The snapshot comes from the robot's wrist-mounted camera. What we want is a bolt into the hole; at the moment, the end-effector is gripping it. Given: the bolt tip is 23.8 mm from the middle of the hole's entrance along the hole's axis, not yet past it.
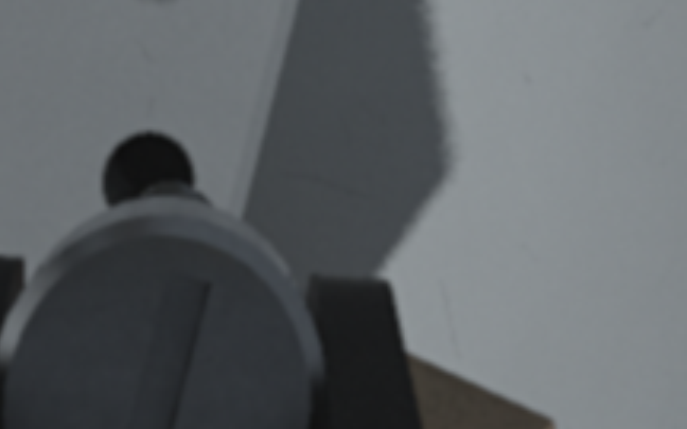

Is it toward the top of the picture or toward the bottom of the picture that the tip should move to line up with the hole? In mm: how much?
Up, 1 mm
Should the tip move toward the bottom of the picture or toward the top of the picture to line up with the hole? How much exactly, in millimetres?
Up, 1 mm
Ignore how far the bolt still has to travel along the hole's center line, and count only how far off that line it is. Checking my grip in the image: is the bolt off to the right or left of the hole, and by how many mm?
Right, 2 mm
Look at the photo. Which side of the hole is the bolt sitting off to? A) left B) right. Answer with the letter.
B
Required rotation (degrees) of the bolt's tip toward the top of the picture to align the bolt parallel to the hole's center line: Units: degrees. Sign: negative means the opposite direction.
0
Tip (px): [170, 234]
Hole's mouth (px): [148, 180]
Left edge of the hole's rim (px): [101, 180]
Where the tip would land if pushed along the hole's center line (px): [173, 194]
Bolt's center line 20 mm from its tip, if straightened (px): [166, 286]
